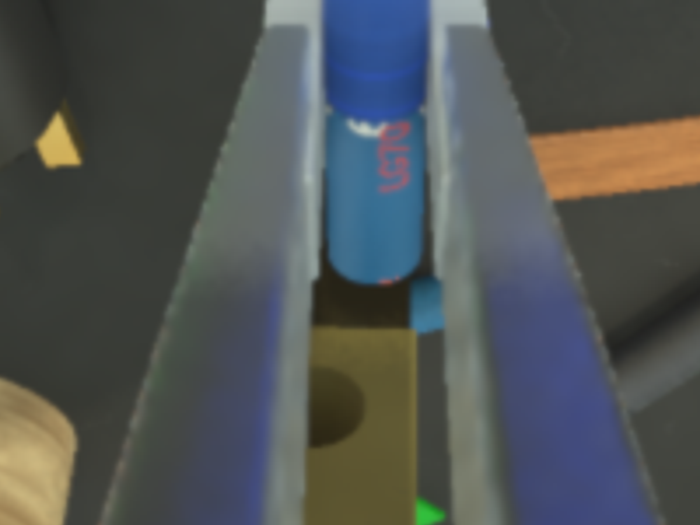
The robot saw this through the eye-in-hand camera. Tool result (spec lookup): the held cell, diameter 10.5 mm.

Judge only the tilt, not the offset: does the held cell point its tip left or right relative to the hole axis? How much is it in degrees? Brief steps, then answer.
Tip at (374, 252)
30 mm back along its center line: (375, 47)
If it were straight, that would be at (375, 47)
The difference has a component of 0.0 px left
At about 10.09 px/mm, that's 0.0 / 10.09 = 0.0 mm
Its back end leans asin(0.0 / 30) = 0° that way
=> 0 degrees

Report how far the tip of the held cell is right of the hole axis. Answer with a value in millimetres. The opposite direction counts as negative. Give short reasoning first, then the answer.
Tip at (374, 252), hole at (312, 405)
Gap along the axis ≈ 16.9 mm
Pushed straight in, it lands at (374, 342)
Its miss has a component of 62.7 px right
Scale that way ≈ 8.38 px/mm
Offset = 62.7 / 8.38 = 7.5 mm
=> 7.5

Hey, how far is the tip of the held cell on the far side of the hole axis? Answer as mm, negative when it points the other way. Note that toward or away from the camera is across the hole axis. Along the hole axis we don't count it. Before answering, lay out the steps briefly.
Tip at (374, 252), hole at (312, 405)
Gap along the axis ≈ 16.9 mm
Pushed straight in, it lands at (374, 342)
Its miss has a component of 62.3 px farther from the camera
Scale that way ≈ 6.36 px/mm
Offset = 62.3 / 6.36 = 9.8 mm
=> 9.8

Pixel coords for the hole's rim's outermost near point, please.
(312, 447)

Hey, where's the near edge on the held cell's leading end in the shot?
(376, 284)

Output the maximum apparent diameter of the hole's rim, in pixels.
106

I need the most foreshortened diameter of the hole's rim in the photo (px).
81

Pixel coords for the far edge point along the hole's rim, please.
(312, 365)
